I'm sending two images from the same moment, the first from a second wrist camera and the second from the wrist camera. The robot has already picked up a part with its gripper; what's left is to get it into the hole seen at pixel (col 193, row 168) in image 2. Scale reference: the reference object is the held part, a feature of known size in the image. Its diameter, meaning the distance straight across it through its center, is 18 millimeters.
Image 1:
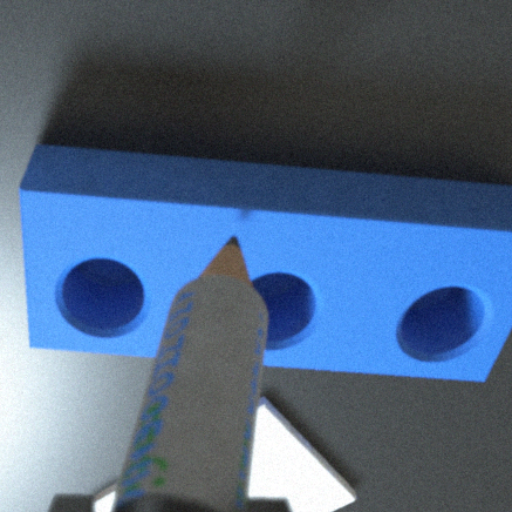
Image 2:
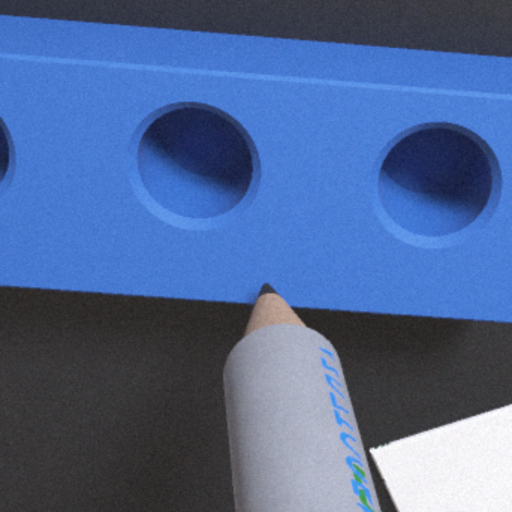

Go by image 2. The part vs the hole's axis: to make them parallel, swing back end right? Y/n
no

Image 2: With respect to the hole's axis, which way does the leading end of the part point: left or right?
left

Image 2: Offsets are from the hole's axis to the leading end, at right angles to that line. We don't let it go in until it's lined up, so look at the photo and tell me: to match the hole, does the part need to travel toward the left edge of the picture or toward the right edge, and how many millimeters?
Toward the left edge, 16.9 mm

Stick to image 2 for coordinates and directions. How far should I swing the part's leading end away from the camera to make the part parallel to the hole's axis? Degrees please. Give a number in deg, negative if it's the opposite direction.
-3

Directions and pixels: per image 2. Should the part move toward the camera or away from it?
toward

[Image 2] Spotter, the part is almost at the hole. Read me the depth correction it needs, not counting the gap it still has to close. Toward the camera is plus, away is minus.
+16.4 mm
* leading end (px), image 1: (233, 239)
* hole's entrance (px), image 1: (275, 311)
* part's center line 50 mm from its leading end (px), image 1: (204, 387)
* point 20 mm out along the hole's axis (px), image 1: (285, 363)
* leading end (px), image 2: (266, 287)
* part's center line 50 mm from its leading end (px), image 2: (296, 450)
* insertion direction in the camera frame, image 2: [0.00, -0.54, 0.84]
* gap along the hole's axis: 3.6 mm
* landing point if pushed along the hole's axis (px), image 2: (267, 278)
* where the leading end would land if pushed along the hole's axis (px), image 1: (232, 231)

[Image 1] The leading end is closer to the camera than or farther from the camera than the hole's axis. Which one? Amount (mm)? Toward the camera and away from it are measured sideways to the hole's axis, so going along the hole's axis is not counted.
closer, 22.6 mm

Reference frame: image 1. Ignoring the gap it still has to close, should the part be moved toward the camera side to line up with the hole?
No
